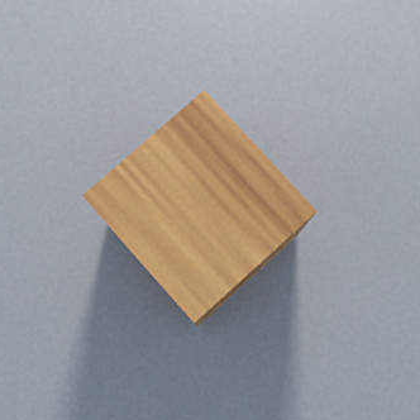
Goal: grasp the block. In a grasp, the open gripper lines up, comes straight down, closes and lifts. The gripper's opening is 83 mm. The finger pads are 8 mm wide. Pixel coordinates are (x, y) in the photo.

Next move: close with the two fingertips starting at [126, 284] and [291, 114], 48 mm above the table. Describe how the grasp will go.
It's held firmly, and lifts cleanly.
